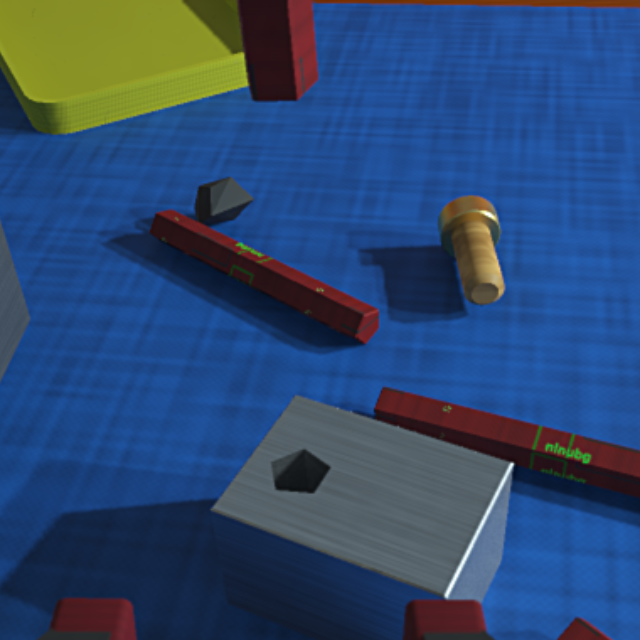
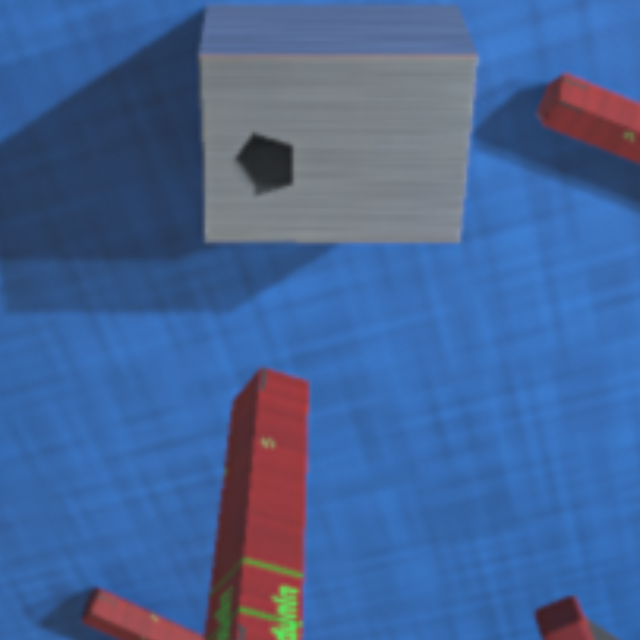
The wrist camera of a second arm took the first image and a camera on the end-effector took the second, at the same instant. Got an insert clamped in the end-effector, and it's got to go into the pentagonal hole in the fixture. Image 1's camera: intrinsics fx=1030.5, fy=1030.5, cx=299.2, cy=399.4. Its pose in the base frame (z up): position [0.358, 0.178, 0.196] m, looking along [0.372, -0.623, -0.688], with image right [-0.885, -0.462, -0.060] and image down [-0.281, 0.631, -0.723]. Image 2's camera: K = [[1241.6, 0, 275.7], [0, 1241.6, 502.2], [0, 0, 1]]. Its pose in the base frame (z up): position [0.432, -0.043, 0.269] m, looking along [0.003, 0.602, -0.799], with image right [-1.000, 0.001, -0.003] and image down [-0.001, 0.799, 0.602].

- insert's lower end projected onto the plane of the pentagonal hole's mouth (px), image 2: (276, 161)
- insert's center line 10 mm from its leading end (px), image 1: (273, 24)
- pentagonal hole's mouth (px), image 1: (299, 472)
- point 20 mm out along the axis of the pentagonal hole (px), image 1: (293, 404)
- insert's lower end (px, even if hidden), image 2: (274, 399)
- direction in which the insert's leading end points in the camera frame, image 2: [0.04, -0.60, 0.80]
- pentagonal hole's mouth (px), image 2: (264, 165)
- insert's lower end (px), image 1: (280, 88)
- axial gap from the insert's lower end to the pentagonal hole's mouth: 87.7 mm
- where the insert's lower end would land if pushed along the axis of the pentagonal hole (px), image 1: (310, 472)
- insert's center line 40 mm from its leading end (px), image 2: (261, 587)
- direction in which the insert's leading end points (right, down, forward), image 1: [0.09, 0.73, 0.68]
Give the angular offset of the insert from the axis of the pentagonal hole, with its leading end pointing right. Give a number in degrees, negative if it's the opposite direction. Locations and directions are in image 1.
1.7
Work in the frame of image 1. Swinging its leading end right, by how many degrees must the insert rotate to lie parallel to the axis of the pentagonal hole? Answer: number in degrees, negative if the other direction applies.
-1.7
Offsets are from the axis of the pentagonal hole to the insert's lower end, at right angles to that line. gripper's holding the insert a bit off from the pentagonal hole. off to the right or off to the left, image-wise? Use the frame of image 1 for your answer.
to the right
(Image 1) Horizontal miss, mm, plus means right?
2.5 mm
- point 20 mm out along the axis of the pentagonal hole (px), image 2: (263, 207)
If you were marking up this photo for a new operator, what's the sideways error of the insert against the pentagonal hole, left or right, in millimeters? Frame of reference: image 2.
Right, 2.3 mm
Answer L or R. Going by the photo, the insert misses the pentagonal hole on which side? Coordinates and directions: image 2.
R
